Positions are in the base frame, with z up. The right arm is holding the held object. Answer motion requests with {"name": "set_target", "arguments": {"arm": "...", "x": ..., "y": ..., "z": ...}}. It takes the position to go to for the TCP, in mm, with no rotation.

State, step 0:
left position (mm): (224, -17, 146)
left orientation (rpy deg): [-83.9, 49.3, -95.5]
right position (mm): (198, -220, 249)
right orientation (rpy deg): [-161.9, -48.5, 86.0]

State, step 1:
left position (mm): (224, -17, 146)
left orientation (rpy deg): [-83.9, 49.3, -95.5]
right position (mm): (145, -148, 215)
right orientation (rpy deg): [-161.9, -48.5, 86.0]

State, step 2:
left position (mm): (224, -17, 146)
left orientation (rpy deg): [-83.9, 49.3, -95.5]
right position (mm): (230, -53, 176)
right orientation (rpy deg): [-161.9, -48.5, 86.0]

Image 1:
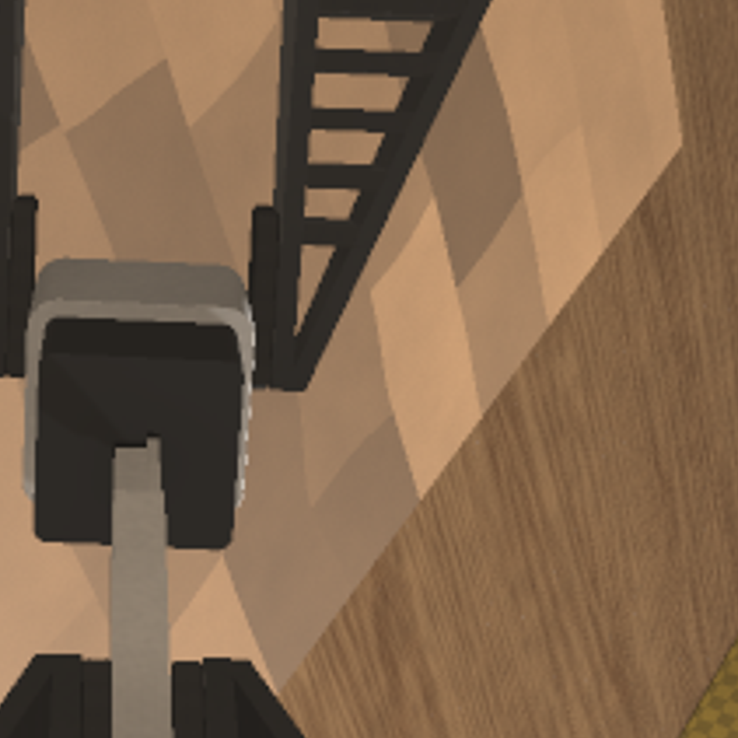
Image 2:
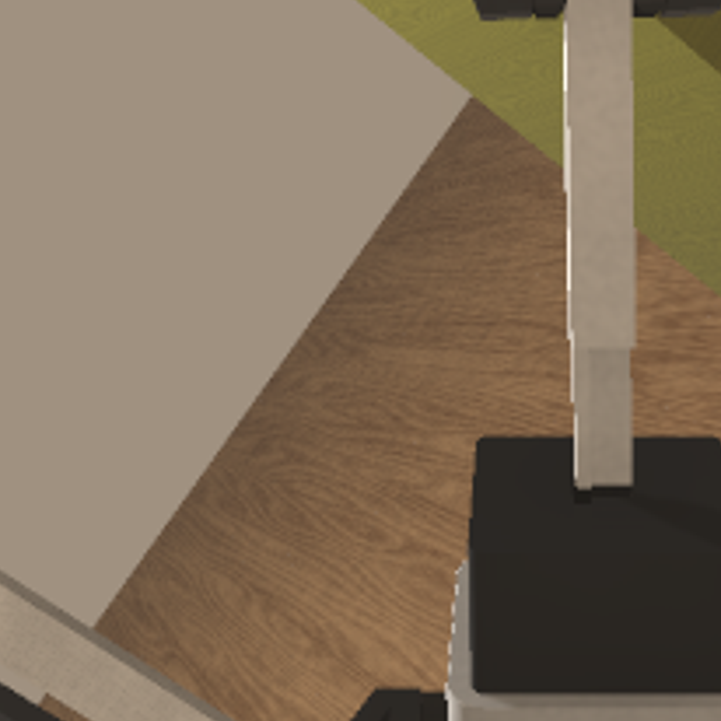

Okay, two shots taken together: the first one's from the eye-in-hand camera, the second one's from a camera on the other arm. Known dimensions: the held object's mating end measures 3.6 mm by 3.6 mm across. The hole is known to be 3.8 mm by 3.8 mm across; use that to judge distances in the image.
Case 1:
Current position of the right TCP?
(230, -53, 176)
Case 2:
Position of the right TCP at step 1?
(145, -148, 215)
